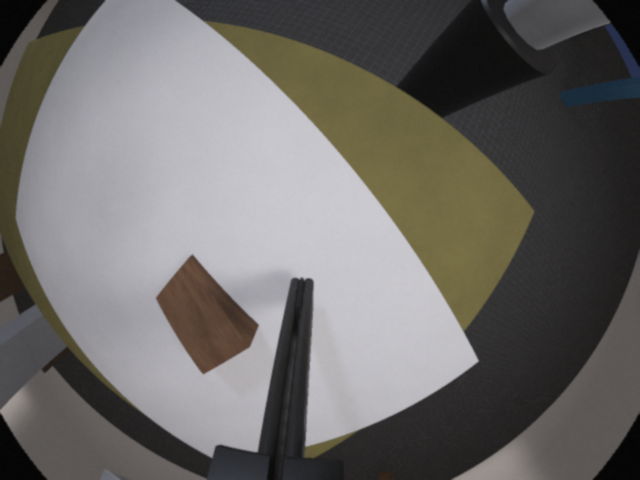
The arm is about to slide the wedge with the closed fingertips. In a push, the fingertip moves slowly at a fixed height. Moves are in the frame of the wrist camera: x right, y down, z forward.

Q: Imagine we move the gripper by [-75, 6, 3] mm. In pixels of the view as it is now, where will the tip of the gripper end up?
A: [191, 295]

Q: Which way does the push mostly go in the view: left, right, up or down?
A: left

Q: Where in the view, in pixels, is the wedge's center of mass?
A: [206, 325]

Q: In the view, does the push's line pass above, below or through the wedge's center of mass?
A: Above it

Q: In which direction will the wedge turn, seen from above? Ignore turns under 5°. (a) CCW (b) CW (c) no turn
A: a
